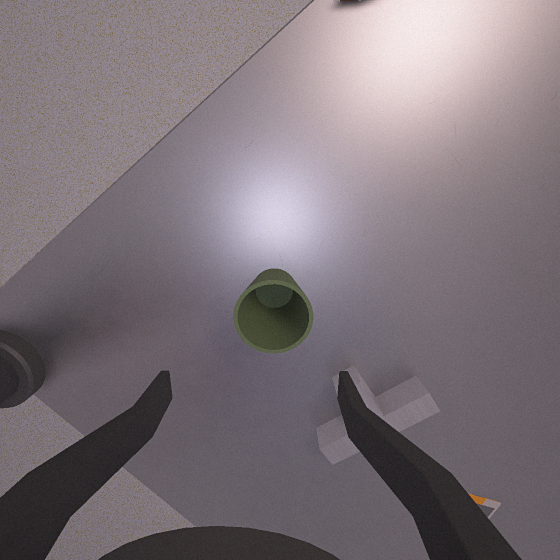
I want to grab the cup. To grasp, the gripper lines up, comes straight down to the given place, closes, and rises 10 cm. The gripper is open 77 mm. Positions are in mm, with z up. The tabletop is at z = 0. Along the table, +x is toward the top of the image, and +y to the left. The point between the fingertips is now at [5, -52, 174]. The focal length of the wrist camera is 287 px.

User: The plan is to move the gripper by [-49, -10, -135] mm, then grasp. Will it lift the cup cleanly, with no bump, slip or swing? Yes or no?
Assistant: No

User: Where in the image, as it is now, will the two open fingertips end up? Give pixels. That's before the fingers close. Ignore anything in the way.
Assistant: [237, 337] and [317, 337]

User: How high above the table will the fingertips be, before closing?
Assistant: 39 mm

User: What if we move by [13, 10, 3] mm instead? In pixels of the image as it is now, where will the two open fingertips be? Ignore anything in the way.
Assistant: [142, 363] and [318, 364]

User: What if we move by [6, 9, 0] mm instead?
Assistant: [149, 373] and [319, 374]

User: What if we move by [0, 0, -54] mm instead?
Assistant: [201, 330] and [321, 330]

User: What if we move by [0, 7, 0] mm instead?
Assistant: [155, 384] and [322, 385]

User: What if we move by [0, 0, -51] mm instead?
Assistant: [199, 332] and [322, 333]

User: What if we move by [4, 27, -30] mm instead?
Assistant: [139, 344] and [278, 345]

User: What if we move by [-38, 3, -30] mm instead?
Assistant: [192, 406] and [320, 406]

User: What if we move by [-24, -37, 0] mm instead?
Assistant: [252, 426] and [410, 426]
